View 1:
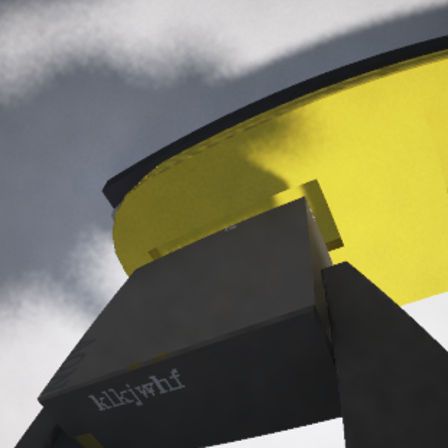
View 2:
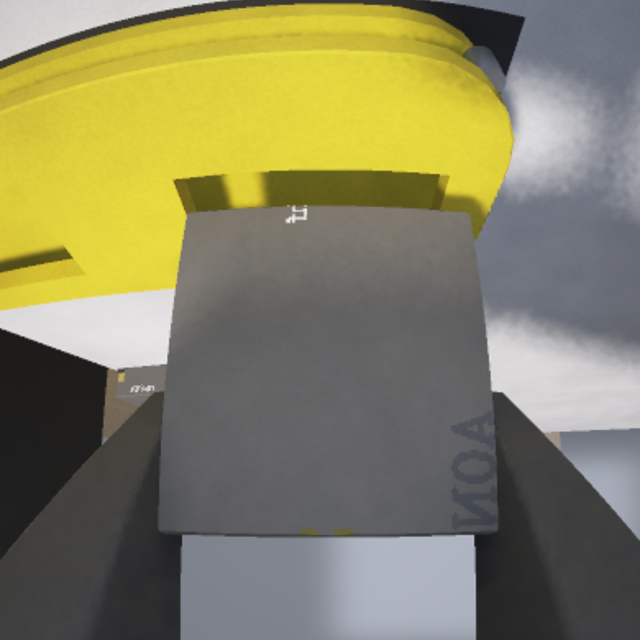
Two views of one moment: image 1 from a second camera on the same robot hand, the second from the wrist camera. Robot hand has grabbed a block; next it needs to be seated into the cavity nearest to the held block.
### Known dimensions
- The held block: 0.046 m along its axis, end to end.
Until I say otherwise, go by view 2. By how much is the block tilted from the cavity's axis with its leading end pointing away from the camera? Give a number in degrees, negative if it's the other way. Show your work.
Leading end at (328, 233)
30 mm back along its center line: (328, 419)
If it were straight, that would be at (328, 414)
The difference has a component of 5.5 px away from the camera
At about 2.15 px/mm, that's 5.5 / 2.15 = 2.6 mm
Its tail end leans asin(2.6 / 30) = 5° that way, so its leading end points toward the camera
Answer: -5
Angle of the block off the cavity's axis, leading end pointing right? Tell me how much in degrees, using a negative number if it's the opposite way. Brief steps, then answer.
Leading end at (328, 233)
30 mm back along its center line: (328, 419)
If it were straight, that would be at (328, 414)
The difference has a component of 0.2 px left
At about 7.46 px/mm, that's 0.2 / 7.46 = 0.0 mm
Its tail end leans asin(0.0 / 30) = 0° that way
Answer: 0
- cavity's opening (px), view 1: (243, 246)
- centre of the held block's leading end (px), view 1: (230, 263)
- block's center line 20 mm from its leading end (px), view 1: (213, 308)
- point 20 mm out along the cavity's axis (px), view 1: (235, 292)
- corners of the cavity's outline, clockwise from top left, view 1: (147, 251), (316, 178), (344, 246), (183, 305)
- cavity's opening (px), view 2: (311, 206)
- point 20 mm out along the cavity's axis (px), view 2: (309, 307)
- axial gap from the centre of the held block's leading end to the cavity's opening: 6.2 mm
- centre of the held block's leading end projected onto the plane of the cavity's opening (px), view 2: (328, 206)
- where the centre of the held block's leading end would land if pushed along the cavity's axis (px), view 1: (233, 251)
